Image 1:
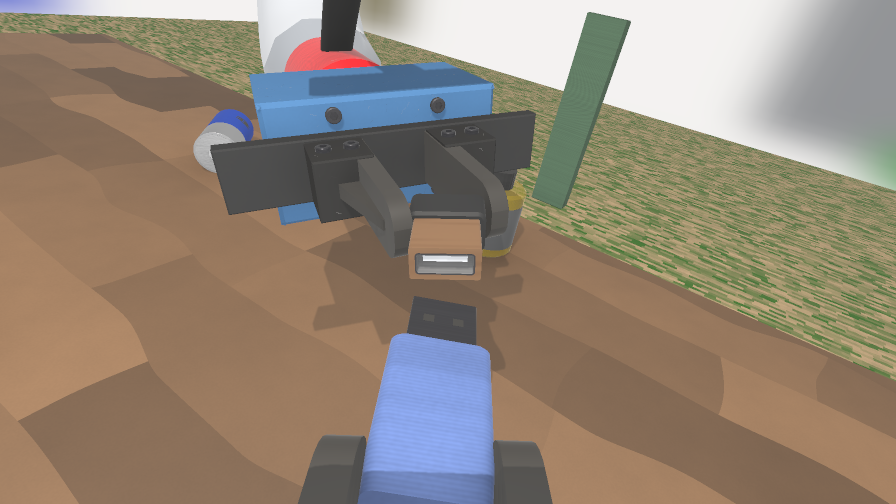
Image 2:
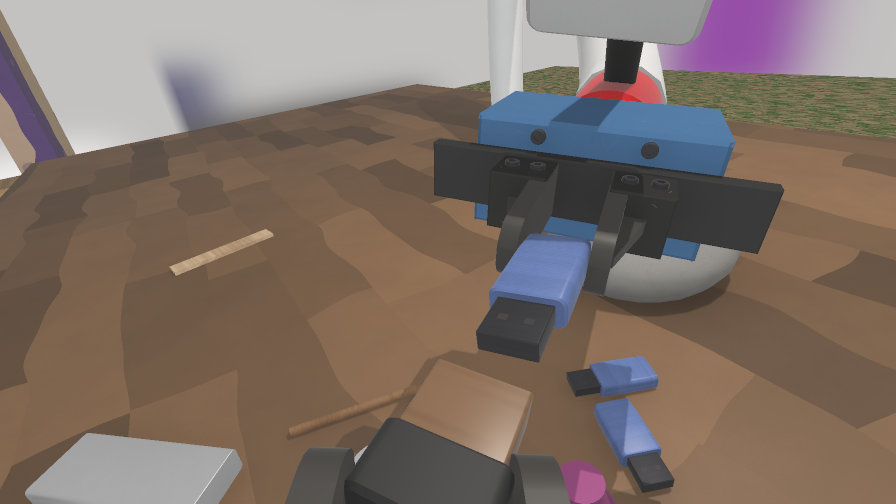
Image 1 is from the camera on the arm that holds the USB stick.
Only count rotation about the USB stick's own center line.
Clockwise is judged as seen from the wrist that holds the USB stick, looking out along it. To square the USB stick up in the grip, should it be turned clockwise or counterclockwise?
counterclockwise
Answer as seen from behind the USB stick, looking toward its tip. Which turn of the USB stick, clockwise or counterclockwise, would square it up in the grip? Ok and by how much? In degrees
7.8 degrees counterclockwise
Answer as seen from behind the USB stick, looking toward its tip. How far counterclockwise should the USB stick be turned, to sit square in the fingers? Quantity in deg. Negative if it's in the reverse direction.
+7.8
